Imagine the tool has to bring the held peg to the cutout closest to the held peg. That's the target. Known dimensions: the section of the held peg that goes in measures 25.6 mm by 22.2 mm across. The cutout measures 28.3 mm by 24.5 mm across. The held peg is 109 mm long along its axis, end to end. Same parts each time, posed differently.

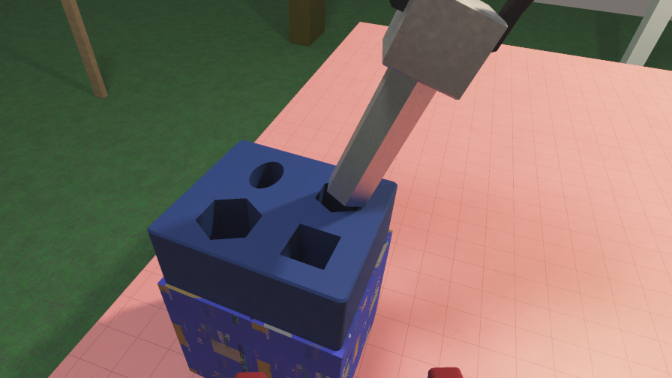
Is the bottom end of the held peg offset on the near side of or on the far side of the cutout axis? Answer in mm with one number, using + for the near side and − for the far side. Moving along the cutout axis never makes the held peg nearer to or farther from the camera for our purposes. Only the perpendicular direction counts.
+1.2
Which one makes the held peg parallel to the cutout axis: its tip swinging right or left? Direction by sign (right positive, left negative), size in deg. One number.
+20
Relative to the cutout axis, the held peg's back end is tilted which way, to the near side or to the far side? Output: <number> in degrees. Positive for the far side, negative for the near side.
+4
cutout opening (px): [340, 196]
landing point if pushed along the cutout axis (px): [346, 198]

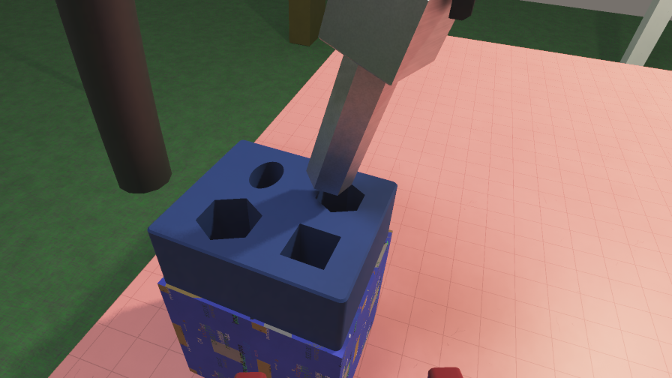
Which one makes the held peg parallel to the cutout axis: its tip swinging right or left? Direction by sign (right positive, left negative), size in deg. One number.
+13
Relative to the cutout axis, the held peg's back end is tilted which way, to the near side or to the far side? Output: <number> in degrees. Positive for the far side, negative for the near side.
-6
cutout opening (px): [340, 196]
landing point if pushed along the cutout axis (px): [327, 195]
